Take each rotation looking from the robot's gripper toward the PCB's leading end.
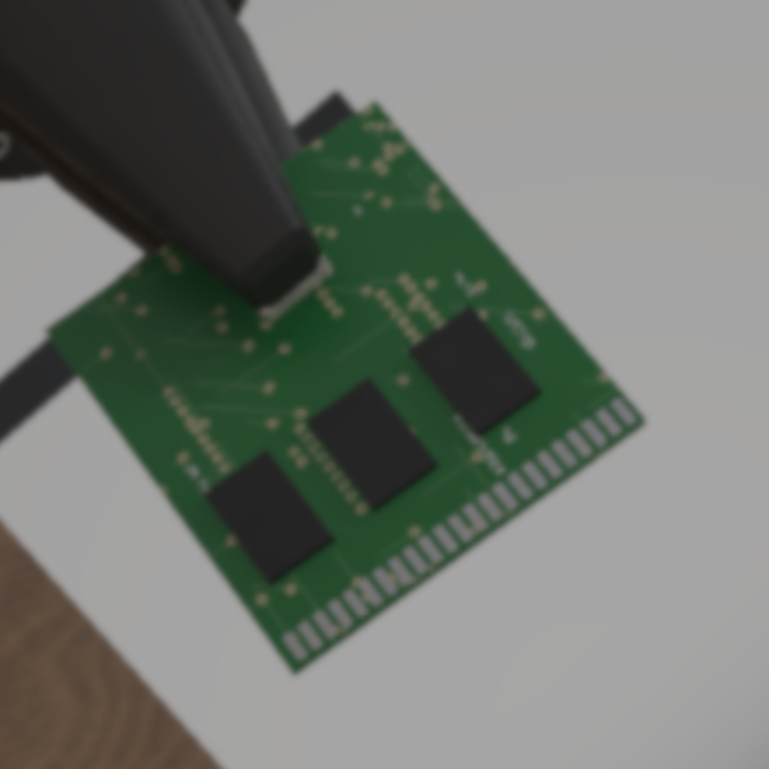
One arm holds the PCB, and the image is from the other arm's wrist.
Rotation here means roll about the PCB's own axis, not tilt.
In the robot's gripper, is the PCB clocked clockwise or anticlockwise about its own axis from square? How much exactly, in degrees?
7° anticlockwise

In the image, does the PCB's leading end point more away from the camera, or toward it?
Toward

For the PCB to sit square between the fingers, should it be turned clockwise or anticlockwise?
Clockwise
